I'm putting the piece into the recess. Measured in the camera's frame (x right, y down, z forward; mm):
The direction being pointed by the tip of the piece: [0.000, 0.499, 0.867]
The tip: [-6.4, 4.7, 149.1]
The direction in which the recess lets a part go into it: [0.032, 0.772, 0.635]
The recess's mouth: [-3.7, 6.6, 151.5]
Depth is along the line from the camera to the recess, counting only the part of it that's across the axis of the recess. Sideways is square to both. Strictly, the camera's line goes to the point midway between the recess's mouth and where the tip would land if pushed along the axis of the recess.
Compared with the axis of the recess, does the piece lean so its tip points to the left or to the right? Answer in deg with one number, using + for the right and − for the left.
0
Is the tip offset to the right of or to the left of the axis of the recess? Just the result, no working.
Left
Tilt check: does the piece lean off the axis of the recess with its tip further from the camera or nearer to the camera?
Further
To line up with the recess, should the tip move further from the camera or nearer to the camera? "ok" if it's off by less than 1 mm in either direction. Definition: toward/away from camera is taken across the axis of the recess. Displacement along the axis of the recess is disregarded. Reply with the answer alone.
ok
